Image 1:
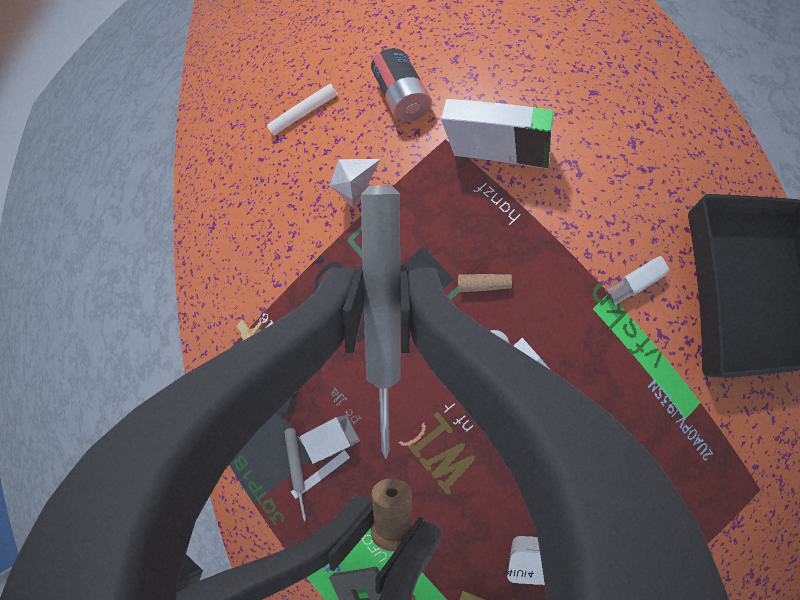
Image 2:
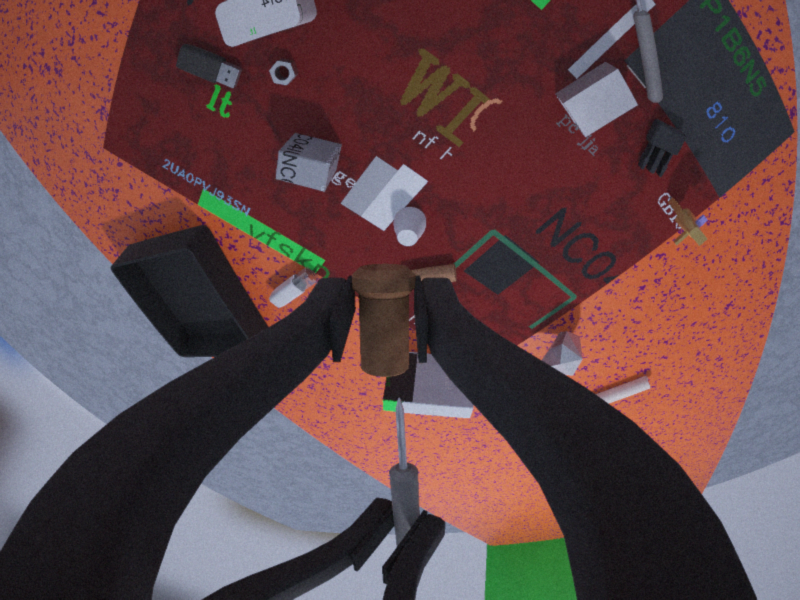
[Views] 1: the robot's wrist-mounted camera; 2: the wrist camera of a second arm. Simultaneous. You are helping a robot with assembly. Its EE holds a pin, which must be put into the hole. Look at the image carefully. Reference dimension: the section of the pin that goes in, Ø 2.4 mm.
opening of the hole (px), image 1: (391, 492)
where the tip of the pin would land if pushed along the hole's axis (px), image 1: (386, 480)
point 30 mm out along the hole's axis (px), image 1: (389, 418)
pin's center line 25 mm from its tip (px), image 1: (383, 385)
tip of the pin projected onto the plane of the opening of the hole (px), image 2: (398, 362)
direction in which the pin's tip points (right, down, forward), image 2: [-0.05, -0.95, -0.32]

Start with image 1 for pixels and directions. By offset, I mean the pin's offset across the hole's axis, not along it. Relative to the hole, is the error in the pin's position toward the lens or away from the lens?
Away from the lens

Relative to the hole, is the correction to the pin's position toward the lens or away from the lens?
Toward the lens
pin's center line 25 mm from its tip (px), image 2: (403, 465)
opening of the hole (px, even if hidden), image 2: (384, 367)
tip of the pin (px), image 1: (385, 458)
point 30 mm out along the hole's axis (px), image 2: (386, 463)

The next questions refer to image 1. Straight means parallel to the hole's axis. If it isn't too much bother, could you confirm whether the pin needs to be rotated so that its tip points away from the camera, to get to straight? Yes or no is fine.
Yes

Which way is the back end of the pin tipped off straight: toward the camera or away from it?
The back end is tipped away from the camera.
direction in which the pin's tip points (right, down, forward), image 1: [0.00, 0.96, 0.29]
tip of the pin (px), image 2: (398, 397)

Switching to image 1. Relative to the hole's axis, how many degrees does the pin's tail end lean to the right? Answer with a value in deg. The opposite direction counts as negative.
0

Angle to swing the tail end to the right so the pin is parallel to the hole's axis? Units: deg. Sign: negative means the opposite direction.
0
